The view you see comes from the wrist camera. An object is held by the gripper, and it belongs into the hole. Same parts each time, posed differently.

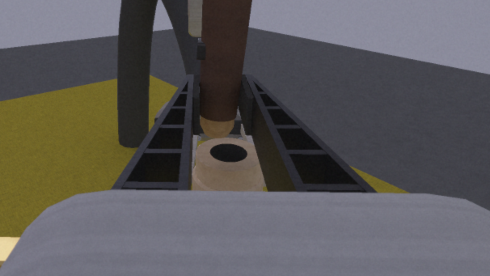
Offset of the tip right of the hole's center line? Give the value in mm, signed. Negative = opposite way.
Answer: -5.9

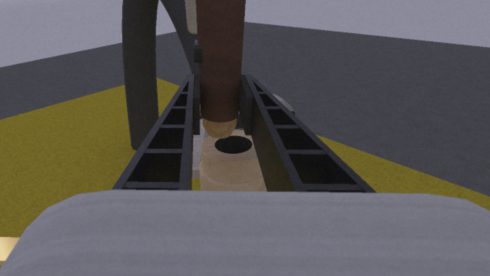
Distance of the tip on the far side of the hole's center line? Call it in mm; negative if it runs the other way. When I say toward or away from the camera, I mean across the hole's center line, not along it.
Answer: 0.4
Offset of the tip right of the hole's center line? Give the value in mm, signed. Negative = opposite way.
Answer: -6.0
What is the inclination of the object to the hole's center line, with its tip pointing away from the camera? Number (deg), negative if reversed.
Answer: 2

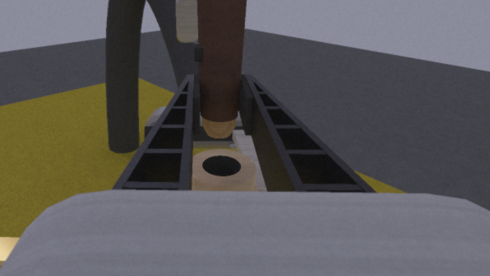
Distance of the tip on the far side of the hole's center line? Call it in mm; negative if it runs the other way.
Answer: 7.5
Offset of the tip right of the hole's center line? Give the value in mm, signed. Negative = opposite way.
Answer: -1.5
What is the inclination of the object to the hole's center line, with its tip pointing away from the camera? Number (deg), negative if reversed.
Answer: 1

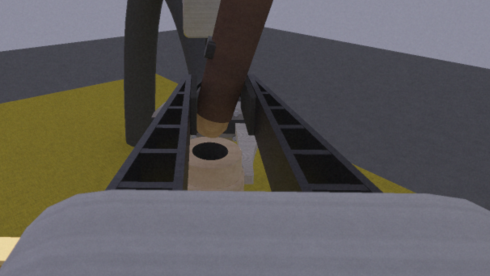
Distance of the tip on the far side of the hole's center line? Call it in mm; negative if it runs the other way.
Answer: -3.3
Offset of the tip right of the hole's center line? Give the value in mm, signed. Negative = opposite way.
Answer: -0.9
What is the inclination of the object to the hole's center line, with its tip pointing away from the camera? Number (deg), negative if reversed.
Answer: 2
